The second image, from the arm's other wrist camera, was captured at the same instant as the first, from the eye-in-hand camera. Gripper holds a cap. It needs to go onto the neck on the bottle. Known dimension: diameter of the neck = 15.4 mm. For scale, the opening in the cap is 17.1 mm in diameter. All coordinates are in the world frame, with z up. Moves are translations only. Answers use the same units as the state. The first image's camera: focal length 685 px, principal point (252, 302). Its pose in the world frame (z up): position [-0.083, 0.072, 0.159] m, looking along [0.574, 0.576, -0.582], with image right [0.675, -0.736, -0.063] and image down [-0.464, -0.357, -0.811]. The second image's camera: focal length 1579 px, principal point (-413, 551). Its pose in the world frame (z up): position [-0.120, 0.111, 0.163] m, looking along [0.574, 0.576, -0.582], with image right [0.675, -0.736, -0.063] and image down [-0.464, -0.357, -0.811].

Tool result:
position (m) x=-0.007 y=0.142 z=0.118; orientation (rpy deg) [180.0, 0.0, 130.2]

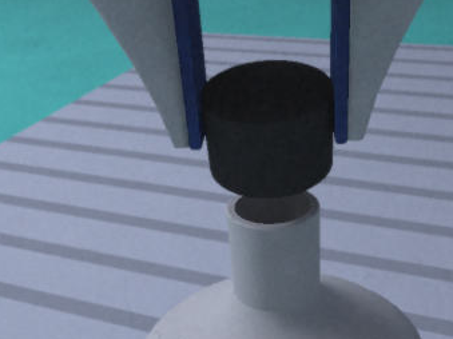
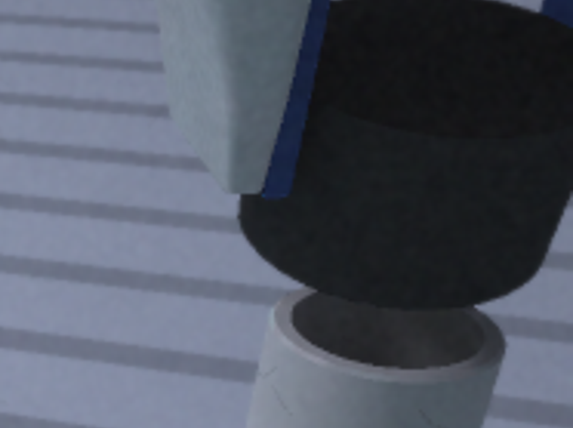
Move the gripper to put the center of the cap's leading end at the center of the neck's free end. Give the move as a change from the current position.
x=-0.003 y=-0.002 z=-0.006

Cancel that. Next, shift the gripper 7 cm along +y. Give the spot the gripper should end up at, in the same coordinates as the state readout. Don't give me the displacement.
x=-0.007 y=0.212 z=0.118
